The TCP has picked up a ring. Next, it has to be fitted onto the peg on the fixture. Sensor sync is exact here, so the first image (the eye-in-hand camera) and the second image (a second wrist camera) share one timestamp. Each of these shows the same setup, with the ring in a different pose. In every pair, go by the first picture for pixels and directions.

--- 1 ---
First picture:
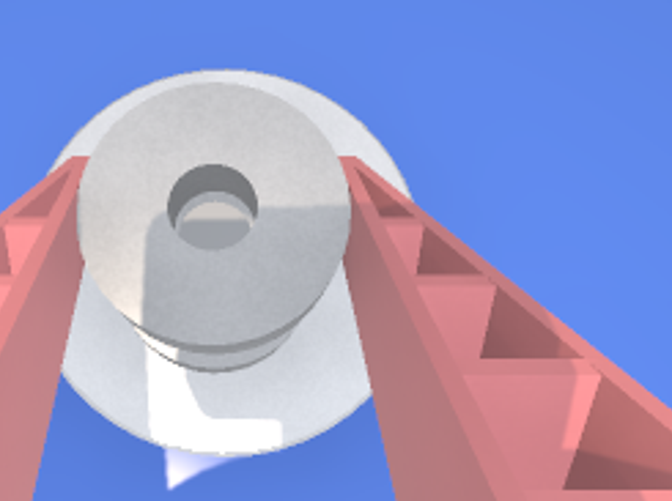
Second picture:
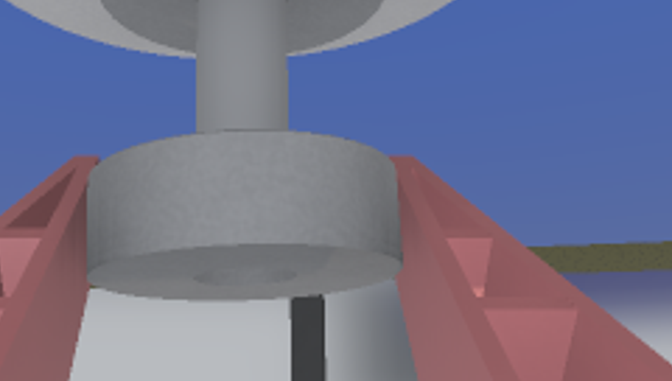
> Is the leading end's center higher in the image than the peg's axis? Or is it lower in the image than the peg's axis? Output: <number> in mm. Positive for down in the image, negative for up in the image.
0.1
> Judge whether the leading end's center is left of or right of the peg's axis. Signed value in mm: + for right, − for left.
0.0
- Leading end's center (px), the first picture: (215, 229)
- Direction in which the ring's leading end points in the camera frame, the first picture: [0.03, 0.30, 0.95]

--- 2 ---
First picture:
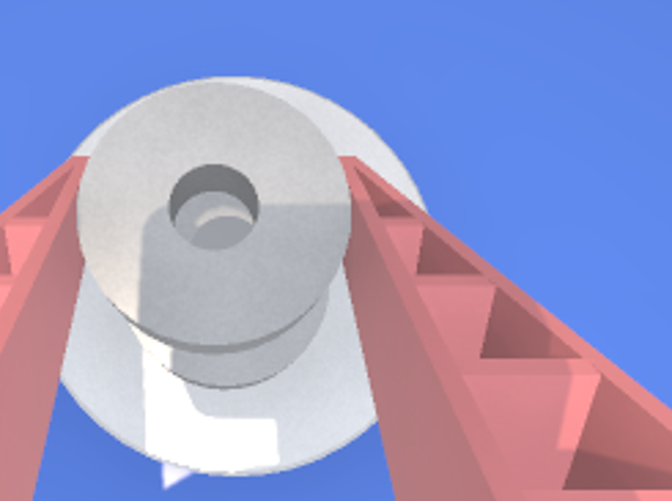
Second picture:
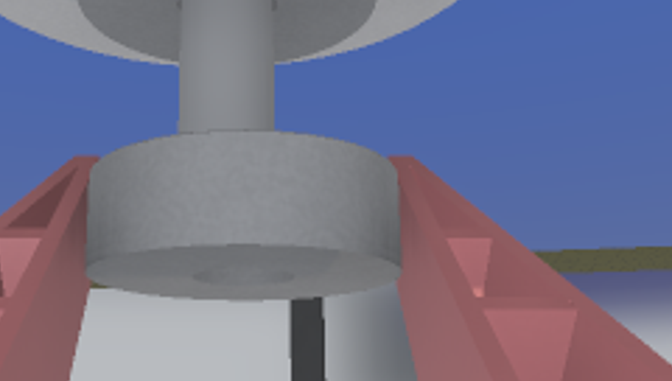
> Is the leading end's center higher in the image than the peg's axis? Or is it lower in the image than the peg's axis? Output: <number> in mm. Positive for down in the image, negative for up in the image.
-3.3
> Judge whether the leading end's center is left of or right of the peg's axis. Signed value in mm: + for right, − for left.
-2.2
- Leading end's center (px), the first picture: (213, 229)
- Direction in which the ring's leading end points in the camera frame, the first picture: [0.00, 0.30, 0.95]
